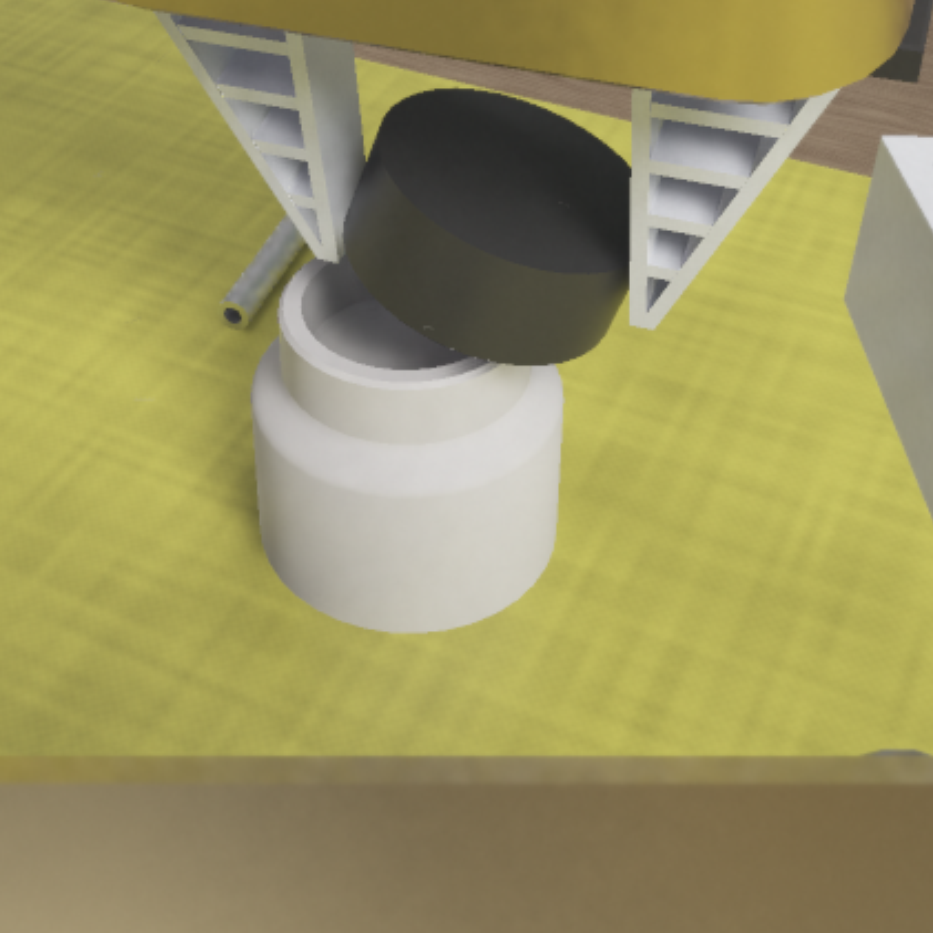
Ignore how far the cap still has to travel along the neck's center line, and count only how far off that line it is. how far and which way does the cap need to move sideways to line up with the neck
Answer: 12.3 mm left
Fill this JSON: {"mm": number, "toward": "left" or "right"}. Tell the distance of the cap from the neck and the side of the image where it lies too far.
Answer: {"mm": 12.3, "toward": "right"}
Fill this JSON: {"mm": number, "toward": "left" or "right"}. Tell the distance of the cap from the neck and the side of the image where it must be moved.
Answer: {"mm": 12.3, "toward": "left"}
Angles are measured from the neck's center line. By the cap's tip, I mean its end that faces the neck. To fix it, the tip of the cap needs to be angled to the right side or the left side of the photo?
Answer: It needs to be angled to the right side.
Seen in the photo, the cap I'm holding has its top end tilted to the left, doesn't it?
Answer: No
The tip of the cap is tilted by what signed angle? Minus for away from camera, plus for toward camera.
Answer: -2°
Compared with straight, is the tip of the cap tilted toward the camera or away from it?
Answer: The tip is tilted 2° away from the camera.
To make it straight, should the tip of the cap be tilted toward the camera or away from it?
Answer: The tip should be tilted 2° toward the camera.
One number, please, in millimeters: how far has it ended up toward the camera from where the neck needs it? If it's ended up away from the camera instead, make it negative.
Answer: +1.9 mm
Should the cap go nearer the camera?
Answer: No
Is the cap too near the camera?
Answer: Yes
